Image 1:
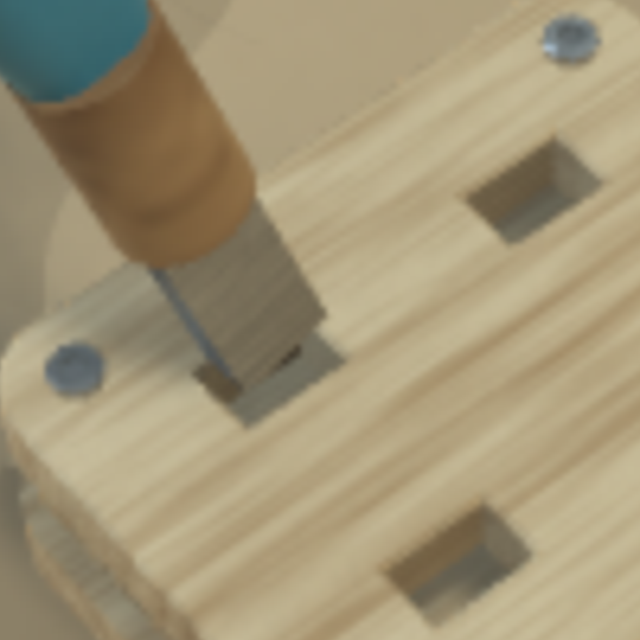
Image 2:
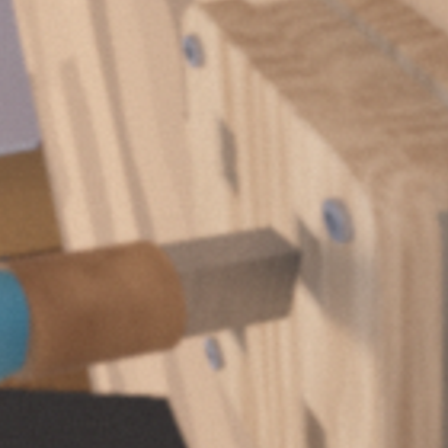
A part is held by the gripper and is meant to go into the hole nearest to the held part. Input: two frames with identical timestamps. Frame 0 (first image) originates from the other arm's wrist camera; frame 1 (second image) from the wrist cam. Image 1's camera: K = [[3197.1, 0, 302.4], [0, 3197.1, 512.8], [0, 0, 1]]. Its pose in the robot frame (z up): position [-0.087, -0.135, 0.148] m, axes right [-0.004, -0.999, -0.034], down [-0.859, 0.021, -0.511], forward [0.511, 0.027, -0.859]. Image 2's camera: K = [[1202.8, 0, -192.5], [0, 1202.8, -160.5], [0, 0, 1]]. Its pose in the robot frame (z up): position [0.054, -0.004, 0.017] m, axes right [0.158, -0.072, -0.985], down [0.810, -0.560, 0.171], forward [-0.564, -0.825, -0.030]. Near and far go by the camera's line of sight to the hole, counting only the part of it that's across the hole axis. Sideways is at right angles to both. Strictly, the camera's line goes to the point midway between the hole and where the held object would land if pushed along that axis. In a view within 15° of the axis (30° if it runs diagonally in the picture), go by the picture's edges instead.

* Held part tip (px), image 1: x=269, y=339
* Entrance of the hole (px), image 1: x=272, y=366
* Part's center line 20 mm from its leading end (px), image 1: x=148, y=150
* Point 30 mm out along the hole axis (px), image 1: x=250, y=80
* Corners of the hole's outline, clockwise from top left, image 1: x=198, y=374, x=297, y=307, x=346, y=357, x=247, y=425
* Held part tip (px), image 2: x=281, y=271
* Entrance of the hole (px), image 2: x=306, y=262
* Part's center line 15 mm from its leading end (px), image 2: x=151, y=294
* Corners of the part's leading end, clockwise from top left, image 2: x=272, y=225, x=303, y=250, x=291, y=317, x=261, y=290
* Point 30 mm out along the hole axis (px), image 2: x=6, y=318
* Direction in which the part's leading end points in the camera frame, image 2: [0.94, -0.03, 0.33]
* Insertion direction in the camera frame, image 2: [0.98, -0.17, 0.03]
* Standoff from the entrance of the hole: 2.7 mm
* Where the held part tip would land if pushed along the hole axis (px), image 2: x=308, y=266
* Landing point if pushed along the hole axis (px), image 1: x=270, y=361
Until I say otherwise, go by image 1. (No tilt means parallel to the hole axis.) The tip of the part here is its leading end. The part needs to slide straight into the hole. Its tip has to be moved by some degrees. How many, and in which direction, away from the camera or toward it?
5 degrees, away from the camera.
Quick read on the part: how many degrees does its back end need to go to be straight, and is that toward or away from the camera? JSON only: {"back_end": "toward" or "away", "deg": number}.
{"back_end": "toward", "deg": 5}
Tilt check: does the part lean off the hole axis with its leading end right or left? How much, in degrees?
19 degrees right
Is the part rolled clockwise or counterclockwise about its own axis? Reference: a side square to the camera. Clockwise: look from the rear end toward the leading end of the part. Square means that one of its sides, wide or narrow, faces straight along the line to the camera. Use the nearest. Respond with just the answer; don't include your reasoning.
Counterclockwise
